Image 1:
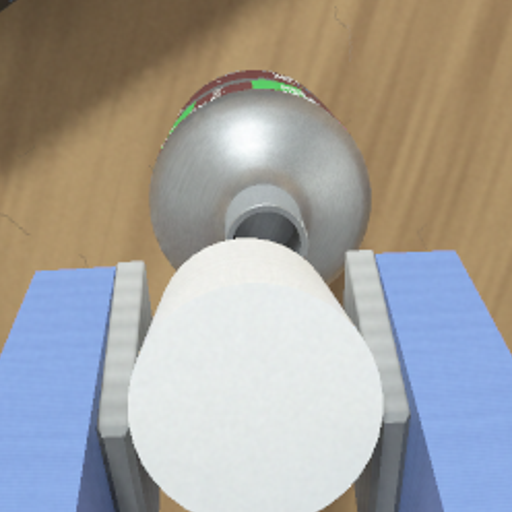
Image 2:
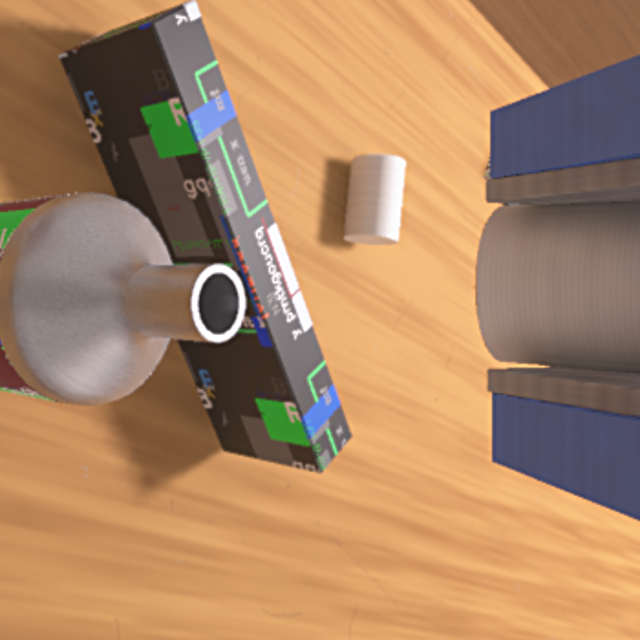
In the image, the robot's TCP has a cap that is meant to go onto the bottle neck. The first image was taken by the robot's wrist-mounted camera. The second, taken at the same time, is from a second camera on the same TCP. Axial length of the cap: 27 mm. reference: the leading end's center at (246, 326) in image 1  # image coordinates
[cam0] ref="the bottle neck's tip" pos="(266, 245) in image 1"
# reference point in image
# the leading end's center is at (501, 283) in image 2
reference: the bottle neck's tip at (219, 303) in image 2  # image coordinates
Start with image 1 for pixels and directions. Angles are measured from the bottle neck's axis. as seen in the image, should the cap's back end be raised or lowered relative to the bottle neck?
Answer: it should be lowered.
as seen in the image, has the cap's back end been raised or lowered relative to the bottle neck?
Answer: it's been raised.
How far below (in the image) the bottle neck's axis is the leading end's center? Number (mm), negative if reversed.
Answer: -1.9
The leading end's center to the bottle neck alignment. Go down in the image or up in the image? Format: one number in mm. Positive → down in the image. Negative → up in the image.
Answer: 1.9
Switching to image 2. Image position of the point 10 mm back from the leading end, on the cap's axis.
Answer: (614, 286)
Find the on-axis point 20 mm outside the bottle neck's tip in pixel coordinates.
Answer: (345, 307)
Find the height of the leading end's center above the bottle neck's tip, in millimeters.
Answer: 37.1 mm
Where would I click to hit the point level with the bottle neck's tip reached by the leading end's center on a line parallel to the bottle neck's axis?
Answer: (228, 281)
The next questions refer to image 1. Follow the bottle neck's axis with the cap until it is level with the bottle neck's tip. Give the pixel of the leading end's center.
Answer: (242, 231)
